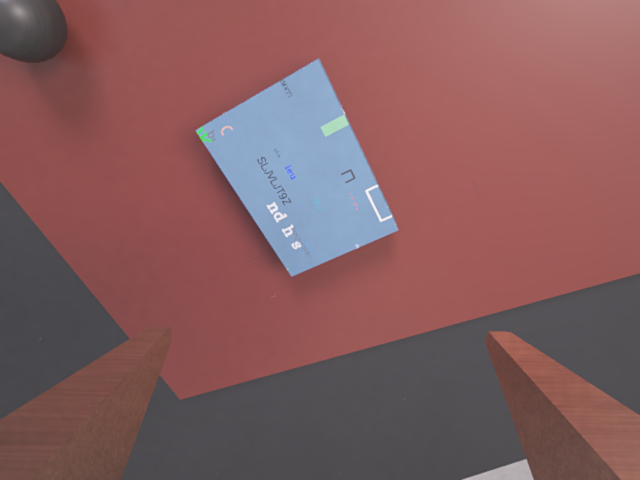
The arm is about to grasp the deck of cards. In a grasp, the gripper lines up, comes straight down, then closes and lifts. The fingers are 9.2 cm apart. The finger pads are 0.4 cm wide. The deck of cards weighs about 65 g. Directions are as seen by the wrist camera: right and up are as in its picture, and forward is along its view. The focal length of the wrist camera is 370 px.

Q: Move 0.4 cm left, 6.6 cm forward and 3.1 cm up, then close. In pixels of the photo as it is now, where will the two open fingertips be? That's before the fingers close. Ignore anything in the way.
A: (219, 232) and (415, 233)

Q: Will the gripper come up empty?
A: Yes.

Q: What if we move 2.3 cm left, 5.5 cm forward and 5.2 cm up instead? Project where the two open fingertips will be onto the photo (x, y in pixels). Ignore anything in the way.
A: (169, 184) and (376, 185)

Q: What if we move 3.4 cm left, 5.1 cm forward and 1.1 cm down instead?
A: (141, 328) and (353, 331)

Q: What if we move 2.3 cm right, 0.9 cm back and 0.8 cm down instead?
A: (242, 369) and (588, 375)

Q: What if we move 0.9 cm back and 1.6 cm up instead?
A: (157, 280) and (502, 284)

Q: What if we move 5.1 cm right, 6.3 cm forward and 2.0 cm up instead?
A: (334, 255) and (534, 257)
